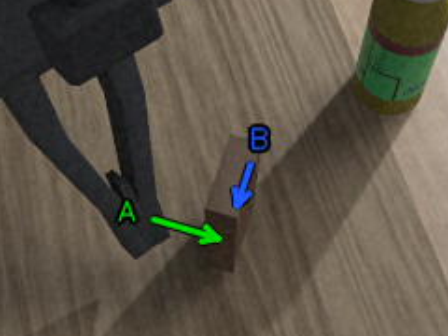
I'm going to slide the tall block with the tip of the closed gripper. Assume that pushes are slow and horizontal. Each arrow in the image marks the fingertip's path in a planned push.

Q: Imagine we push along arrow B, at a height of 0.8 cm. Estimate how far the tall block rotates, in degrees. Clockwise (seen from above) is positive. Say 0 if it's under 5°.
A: 0
